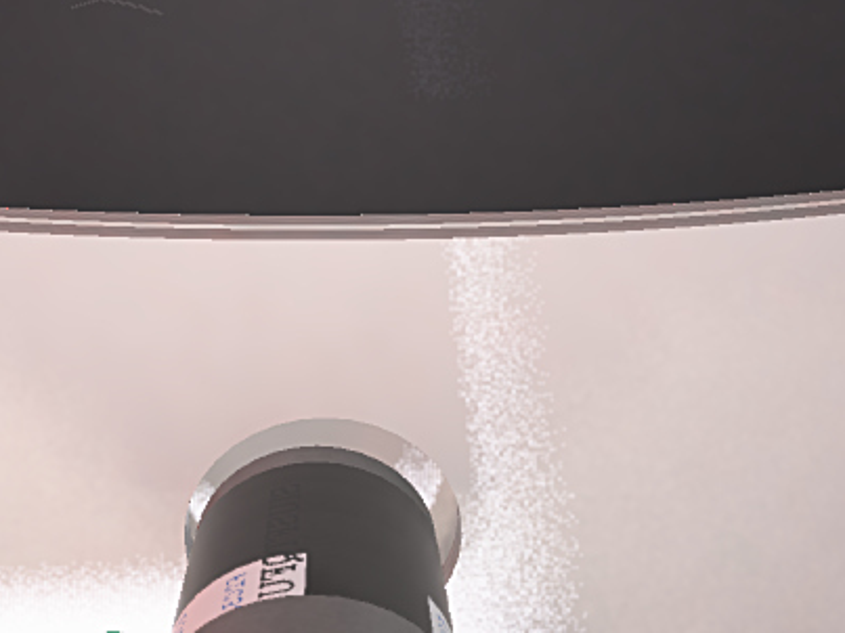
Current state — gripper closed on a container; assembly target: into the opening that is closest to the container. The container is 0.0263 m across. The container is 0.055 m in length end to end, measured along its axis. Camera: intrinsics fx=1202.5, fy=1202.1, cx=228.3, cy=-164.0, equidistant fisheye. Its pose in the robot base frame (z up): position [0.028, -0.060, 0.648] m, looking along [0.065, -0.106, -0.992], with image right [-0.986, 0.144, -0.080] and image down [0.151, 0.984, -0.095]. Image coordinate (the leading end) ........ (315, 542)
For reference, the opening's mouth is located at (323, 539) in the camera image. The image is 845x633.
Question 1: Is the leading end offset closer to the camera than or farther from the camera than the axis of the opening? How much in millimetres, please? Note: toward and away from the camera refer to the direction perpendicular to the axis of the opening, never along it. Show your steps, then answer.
Leading end at (315, 542), opening at (323, 539)
Gap along the axis ≈ 1.6 mm
Pushed straight in, it lands at (315, 536)
Its miss has a component of 3.8 px closer to the camera
Scale that way ≈ 7.49 px/mm
Offset = 3.8 / 7.49 = 0.5 mm
Answer: Closer, 0.5 mm

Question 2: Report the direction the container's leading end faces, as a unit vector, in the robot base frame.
[0.00, 0.00, -1.00]

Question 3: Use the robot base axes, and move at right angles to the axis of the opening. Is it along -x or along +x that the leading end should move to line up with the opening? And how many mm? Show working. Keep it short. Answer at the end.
Move right ≈ 0.8 mm, along [-0.99, 0.14, 0.00]
Move farther from the camera ≈ 0.5 mm, along [0.14, 0.99, 0.00]
x: 0.8 × -0.99 + 0.5 × 0.14 = -0.7 mm
Answer: -x, 0.7 mm

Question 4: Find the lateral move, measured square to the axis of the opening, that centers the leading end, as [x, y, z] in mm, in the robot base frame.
[-0.7, 0.6, 0.0]
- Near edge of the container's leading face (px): (317, 455)
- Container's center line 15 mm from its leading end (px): (313, 609)
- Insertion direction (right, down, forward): [0.08, 0.10, 0.99]
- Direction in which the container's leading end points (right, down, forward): [0.08, 0.10, 0.99]
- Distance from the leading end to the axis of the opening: 0.9 mm
